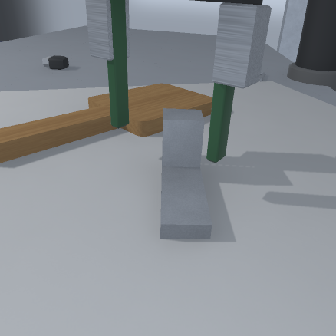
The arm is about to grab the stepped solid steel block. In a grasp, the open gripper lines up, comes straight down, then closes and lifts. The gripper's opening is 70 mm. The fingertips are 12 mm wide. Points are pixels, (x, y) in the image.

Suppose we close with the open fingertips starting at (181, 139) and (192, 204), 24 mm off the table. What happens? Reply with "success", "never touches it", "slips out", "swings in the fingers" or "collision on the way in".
collision on the way in
